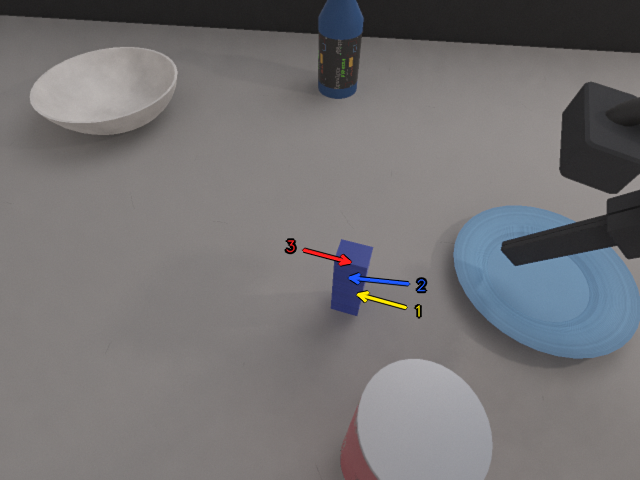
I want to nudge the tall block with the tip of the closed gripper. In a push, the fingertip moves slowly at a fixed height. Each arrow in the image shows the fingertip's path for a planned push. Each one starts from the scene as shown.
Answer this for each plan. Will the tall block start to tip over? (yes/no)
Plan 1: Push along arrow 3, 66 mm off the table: yes
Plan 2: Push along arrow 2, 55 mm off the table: yes
